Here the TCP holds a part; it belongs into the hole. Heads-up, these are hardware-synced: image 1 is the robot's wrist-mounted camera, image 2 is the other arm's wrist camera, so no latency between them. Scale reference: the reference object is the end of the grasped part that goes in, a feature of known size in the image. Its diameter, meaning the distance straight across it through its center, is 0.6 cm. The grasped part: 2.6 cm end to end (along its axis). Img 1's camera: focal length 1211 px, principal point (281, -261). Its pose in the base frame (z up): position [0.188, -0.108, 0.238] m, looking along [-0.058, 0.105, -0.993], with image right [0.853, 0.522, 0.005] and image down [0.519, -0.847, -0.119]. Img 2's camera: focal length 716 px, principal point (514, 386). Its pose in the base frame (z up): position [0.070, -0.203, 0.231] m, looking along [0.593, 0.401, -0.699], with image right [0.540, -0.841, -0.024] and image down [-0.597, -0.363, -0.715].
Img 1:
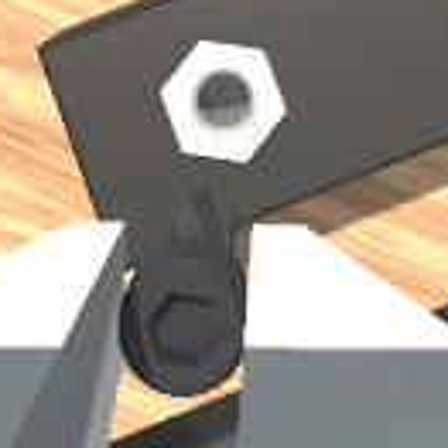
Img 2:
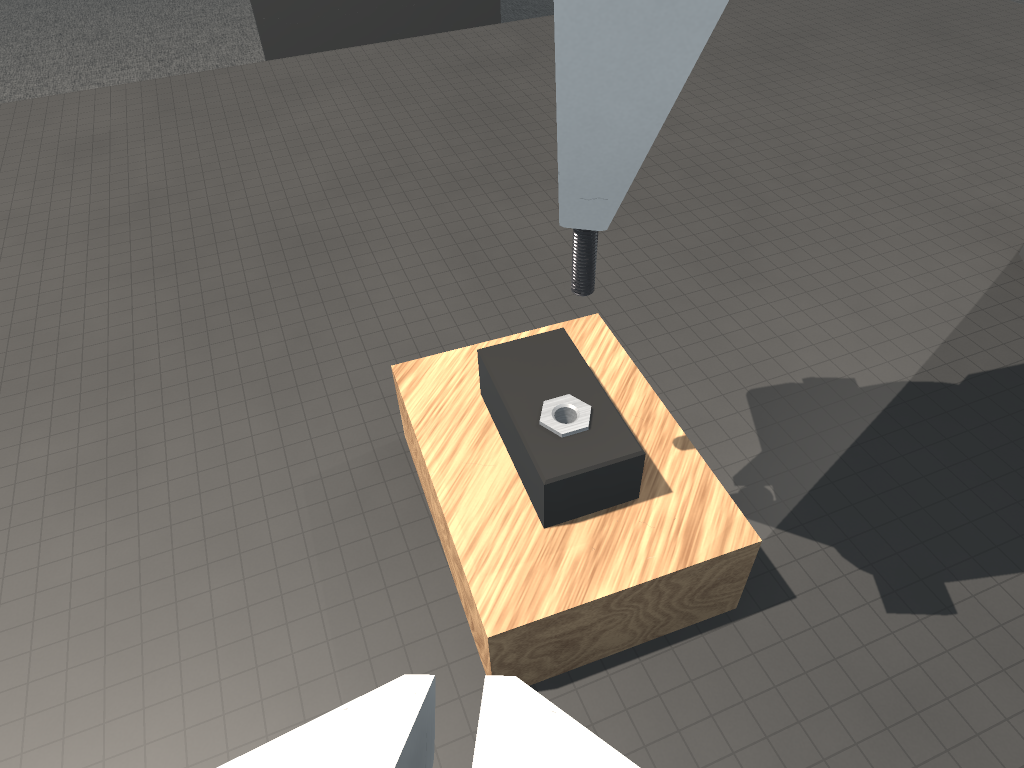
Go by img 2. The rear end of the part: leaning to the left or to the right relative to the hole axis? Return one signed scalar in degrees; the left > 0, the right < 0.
0.0
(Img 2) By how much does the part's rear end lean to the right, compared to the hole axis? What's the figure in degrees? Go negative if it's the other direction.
0.0
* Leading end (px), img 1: (205, 223)
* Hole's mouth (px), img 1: (223, 101)
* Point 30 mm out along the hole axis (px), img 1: (211, 153)
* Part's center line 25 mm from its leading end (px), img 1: (185, 323)
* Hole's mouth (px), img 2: (565, 413)
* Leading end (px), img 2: (582, 289)
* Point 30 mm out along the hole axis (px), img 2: (568, 334)
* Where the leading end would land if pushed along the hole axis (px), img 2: (576, 413)
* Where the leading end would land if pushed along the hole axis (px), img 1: (225, 126)
